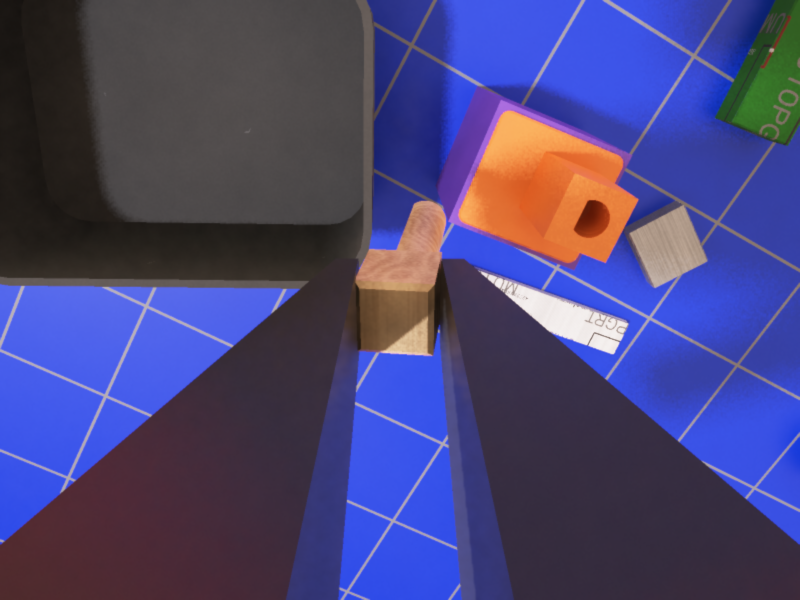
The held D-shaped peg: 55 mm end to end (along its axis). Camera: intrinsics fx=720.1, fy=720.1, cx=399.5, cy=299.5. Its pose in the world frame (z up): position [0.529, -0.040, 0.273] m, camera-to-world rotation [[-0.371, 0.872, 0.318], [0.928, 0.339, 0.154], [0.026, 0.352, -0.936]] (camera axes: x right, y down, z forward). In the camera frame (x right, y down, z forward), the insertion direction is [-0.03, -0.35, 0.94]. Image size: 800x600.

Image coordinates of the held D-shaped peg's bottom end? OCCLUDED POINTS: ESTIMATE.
[425, 220]
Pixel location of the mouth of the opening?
[590, 219]
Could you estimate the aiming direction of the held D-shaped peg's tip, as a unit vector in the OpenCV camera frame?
[0.13, -0.42, 0.90]
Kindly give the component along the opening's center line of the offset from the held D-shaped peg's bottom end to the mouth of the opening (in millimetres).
12.1
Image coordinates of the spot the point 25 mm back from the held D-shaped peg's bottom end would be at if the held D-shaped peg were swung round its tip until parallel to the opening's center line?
[432, 250]
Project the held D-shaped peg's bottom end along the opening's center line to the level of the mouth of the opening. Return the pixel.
[422, 208]
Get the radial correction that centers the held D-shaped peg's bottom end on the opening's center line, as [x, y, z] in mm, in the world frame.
[-13.3, 41.6, 0.0]
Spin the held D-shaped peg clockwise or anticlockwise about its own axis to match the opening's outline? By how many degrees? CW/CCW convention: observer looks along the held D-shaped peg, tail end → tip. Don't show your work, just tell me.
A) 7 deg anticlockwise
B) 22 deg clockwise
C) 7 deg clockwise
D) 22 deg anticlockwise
B
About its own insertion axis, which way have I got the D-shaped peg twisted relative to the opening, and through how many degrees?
Counterclockwise, through 22 degrees.
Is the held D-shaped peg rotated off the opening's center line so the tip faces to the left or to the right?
Right
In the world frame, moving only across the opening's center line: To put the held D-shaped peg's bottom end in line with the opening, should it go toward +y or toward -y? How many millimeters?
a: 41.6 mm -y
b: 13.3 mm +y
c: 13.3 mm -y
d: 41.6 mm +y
d
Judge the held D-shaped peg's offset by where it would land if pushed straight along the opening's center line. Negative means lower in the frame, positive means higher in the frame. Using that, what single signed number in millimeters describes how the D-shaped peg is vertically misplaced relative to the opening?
+3.1 mm
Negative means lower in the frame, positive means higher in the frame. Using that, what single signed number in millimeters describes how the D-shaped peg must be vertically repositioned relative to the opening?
-3.1 mm
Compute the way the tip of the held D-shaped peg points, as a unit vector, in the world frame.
[-0.13, 0.12, -0.98]
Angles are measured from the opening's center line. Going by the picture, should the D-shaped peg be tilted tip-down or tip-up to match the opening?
tip-down
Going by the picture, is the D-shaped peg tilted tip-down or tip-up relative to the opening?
tip-up
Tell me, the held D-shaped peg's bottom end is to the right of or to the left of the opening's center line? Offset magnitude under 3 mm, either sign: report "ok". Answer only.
Left
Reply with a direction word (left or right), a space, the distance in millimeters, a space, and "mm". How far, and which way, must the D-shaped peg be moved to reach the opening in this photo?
right 43.6 mm
